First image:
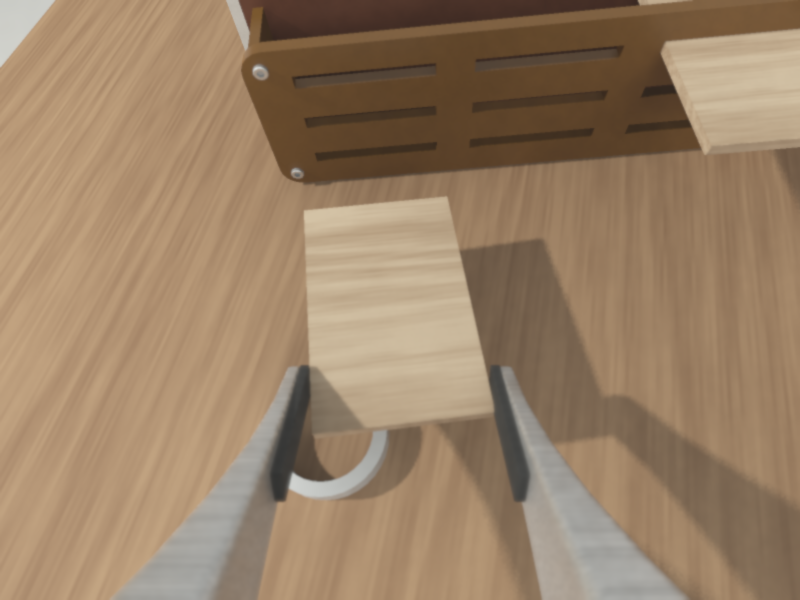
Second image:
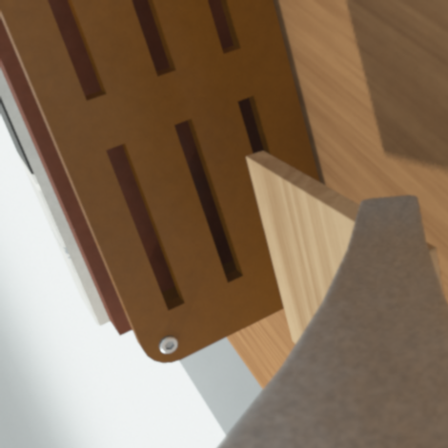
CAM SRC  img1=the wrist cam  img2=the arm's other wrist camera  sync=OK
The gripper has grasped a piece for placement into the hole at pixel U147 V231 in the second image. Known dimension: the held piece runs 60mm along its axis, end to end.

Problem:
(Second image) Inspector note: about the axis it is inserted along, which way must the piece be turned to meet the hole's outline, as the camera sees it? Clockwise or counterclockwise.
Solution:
counterclockwise
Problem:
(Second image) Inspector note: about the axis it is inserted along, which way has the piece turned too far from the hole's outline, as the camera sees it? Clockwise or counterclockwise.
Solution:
clockwise
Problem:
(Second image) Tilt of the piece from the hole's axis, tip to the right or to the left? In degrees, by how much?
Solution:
Right, 3.5°
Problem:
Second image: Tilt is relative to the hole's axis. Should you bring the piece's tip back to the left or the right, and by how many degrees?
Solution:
The left, 3.5°
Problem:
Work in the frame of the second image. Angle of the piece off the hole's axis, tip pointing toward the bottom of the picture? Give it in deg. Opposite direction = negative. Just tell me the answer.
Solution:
+3.5
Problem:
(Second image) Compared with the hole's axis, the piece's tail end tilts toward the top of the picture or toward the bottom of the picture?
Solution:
Up
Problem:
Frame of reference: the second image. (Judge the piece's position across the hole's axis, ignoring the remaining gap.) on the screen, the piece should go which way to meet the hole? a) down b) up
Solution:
a
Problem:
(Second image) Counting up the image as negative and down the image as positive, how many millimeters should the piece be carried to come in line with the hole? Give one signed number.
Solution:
+4 mm
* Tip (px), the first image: (376, 207)
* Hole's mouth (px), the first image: (364, 76)
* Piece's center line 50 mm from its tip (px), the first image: (398, 379)
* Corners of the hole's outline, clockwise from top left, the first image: (291, 76), (436, 63), (436, 75), (295, 88)
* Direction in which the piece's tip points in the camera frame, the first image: [-0.12, -0.86, 0.50]
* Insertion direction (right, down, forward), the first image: [-0.05, -0.89, 0.46]
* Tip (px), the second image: (278, 249)
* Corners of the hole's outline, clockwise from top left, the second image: (105, 150), (125, 143), (185, 303), (168, 310)
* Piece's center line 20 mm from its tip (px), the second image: (320, 284)
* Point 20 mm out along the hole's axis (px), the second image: (178, 264)
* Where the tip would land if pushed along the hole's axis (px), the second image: (215, 200)
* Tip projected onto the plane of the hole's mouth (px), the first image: (372, 120)
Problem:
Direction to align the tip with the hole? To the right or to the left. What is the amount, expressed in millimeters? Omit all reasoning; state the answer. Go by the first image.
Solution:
Left, 2 mm
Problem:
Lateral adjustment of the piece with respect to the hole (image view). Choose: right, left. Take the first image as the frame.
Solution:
Left
